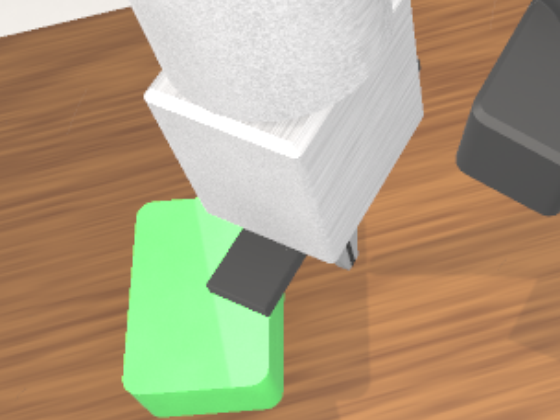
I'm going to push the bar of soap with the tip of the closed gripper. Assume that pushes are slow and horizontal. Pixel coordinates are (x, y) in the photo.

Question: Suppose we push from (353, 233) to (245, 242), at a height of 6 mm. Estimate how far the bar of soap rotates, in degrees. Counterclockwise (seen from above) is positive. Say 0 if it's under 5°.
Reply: 19
